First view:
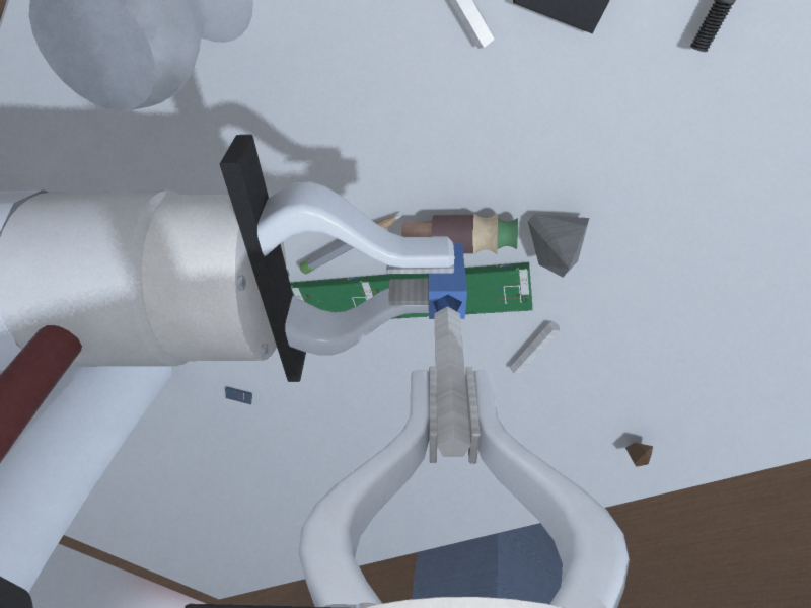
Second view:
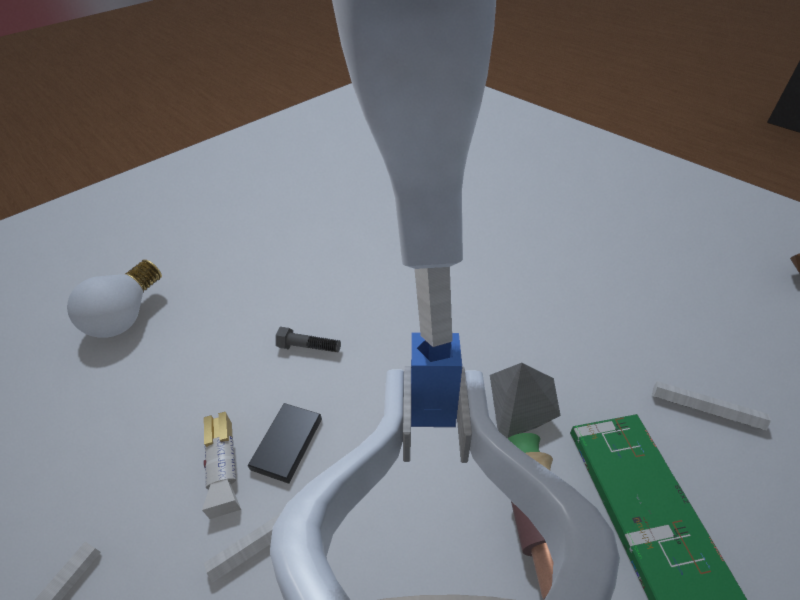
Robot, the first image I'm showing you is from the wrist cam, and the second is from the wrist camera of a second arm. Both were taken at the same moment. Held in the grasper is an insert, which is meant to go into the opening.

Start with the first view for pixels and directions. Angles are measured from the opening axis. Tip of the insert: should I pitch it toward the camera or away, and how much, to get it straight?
Toward, 5.2°
